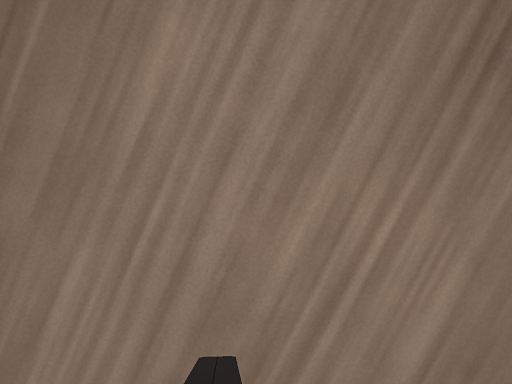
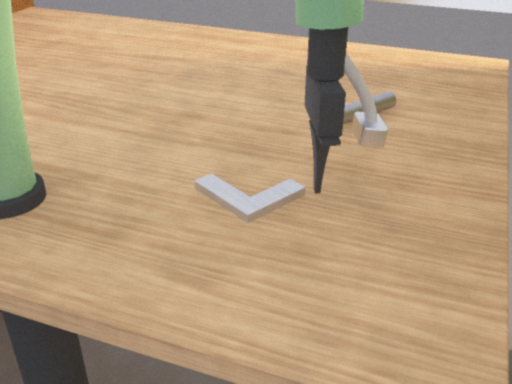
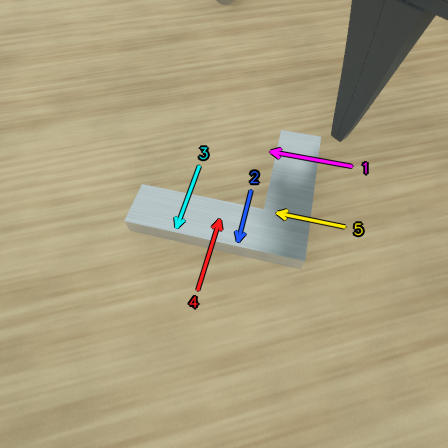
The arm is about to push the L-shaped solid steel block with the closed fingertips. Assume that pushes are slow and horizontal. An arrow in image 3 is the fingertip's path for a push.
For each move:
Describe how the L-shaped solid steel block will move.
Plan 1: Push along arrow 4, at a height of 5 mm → It slides, and turns clockwise by about 10° (seen from above).
